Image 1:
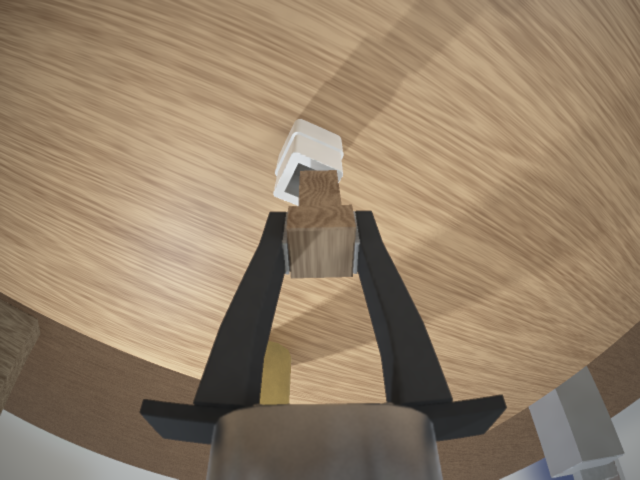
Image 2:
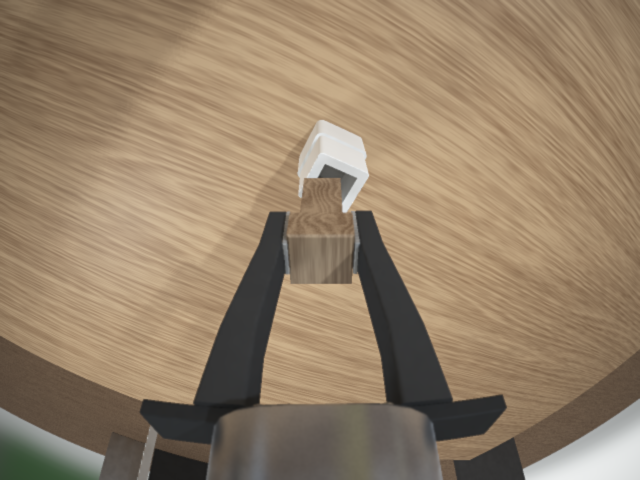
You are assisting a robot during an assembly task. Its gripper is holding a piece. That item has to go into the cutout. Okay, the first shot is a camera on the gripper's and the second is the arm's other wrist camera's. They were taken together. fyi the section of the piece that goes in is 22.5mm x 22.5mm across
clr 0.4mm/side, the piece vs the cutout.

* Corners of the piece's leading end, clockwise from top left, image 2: [304, 178], [340, 177], [339, 208], [305, 208]
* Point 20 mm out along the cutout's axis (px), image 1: [306, 200]
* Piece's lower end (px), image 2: [322, 193]
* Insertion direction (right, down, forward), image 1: [-0.02, -0.61, 0.80]
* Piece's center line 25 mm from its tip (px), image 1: [319, 207]
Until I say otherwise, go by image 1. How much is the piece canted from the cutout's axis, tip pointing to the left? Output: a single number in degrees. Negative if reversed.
1
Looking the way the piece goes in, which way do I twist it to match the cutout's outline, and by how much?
Clockwise, 26°
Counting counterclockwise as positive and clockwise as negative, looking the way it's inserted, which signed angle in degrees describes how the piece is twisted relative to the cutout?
26°
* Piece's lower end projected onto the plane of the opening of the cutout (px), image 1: [318, 181]
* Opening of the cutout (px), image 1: [307, 184]
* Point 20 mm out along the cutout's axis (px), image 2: [334, 201]
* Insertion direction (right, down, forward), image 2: [-0.02, -0.61, 0.80]
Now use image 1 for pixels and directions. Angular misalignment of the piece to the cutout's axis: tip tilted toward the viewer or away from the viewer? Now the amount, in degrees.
1 deg toward
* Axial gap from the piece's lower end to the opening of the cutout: 6.9 mm
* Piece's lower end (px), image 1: [318, 186]
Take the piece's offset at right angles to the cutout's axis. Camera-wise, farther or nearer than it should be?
Nearer
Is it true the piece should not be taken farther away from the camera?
No
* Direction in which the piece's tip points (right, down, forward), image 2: [0.01, -0.60, 0.80]
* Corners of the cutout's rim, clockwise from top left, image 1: [298, 162], [331, 176], [316, 204], [284, 191]
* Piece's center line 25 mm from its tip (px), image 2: [321, 215]
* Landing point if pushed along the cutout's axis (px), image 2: [322, 188]
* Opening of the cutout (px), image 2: [333, 185]
